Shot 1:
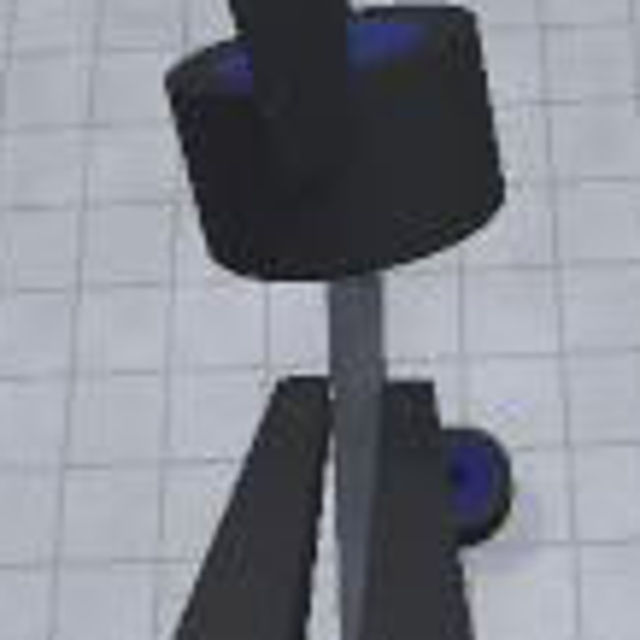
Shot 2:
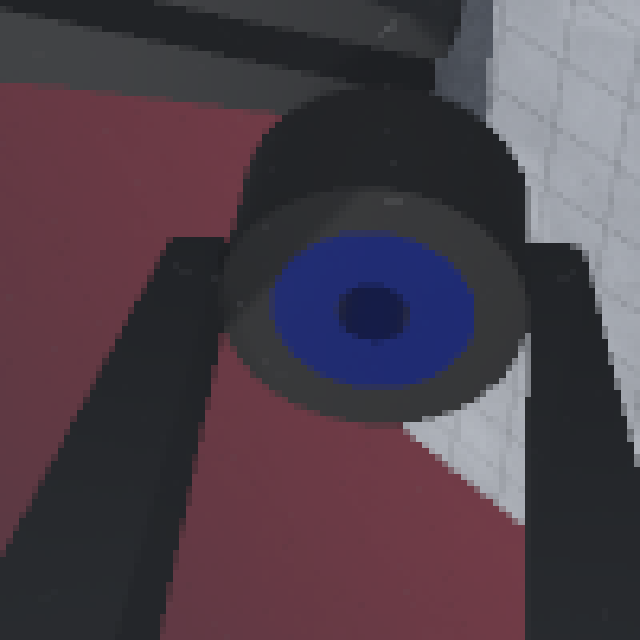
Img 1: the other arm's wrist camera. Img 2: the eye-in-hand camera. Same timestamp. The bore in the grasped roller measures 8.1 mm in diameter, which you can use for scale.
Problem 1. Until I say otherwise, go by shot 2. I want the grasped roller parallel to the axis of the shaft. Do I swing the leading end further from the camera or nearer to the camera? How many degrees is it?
Nearer, 9.8°
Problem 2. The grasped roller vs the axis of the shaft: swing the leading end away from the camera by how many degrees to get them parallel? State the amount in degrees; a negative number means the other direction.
-9.8
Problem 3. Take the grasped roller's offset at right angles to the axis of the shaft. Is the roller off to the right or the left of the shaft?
It's off to the left.
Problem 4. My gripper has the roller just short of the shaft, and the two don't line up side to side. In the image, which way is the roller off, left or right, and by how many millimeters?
Left, 7.9 mm
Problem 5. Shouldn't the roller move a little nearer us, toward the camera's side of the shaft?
Yes
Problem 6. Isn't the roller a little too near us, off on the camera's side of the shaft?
No
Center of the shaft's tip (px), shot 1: (355, 278)
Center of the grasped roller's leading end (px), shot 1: (357, 224)
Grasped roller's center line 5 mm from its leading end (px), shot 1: (348, 182)
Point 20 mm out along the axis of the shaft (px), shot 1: (350, 114)
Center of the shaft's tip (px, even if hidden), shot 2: (457, 146)
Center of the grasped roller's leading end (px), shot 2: (386, 202)
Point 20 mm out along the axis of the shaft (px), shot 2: (448, 268)
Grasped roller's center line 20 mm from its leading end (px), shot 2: (373, 311)
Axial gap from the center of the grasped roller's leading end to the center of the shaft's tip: 9.5 mm
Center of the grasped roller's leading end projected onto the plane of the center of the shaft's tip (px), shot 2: (392, 146)
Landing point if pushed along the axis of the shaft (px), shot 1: (359, 303)
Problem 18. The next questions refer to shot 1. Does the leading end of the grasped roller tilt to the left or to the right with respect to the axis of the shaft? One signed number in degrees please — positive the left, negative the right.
-9.8
